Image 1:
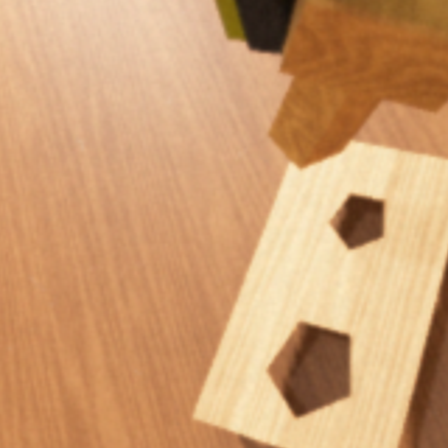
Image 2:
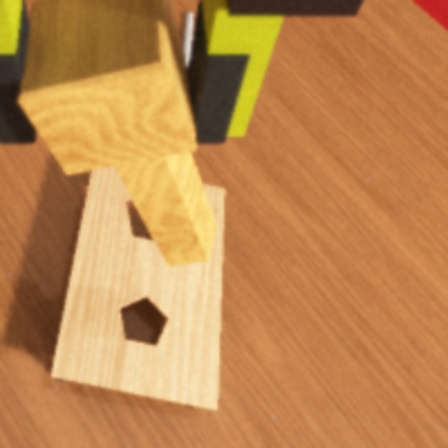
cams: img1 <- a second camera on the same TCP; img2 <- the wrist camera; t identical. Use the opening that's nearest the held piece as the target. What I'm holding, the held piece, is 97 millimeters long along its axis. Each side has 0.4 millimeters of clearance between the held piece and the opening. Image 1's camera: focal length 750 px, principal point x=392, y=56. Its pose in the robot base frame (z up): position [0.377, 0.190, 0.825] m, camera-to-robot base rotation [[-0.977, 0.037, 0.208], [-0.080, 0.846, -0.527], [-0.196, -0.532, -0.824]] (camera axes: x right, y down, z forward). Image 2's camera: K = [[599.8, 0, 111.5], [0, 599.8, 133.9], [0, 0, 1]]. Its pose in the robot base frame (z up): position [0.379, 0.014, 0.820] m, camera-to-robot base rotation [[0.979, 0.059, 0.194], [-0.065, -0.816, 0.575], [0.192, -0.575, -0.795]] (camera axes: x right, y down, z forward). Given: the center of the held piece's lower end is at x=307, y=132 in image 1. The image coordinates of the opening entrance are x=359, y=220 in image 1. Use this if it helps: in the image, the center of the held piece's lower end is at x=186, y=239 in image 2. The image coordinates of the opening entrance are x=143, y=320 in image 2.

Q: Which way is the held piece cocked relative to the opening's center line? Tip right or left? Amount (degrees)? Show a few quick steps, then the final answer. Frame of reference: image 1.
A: Tip at x=307, y=132
50 mm back along its center line: x=350, y=59
If it were straight, that would be at x=243, y=33
The difference has a component of 101.0 px right
At about 4.31 px/mm, that's 101.0 / 4.31 = 23.4 mm
Its tail end leans asin(23.4 / 50) = 28° that way, so its tip points left
=> 28° left

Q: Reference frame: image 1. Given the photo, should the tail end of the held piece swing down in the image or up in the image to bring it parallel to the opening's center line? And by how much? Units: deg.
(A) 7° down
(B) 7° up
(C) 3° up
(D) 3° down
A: B

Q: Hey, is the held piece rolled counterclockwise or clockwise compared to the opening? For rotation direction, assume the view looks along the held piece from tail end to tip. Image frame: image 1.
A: counterclockwise

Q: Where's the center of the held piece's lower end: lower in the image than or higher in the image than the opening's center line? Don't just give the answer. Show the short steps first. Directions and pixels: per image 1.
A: Tip at x=307, y=132, opening at x=359, y=220
Gap along the axis ≈ 76.5 mm
Pushed straight in, it lands at x=368, y=226
Its miss has a component of 6.7 px down in the image
Scale that way ≈ 2.63 px/mm
Offset = 6.7 / 2.63 = 2.5 mm
=> lower

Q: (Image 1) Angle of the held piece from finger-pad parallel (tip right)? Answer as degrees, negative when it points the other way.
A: -18

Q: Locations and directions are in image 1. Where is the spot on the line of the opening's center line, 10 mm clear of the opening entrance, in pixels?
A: x=353, y=210

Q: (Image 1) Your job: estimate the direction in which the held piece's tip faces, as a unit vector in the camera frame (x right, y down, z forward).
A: [-0.29, 0.41, 0.86]

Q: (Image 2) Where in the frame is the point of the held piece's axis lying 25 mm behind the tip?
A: x=168, y=200

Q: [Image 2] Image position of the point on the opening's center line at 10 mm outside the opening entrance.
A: x=148, y=313

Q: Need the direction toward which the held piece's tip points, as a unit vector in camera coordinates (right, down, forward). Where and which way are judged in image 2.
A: [0.30, 0.60, 0.74]

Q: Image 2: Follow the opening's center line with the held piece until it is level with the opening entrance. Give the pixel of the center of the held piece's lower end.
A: x=135, y=315

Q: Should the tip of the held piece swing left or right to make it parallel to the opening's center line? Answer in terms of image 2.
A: left

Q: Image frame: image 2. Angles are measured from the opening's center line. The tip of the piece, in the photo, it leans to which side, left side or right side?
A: right

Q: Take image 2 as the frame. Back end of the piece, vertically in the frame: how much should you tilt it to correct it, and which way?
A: 3°, down

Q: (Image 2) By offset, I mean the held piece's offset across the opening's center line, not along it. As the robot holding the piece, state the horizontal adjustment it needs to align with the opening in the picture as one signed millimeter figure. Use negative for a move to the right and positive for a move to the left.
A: -3.6 mm

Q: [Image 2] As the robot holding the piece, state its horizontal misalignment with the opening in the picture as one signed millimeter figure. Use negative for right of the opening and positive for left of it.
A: +3.6 mm
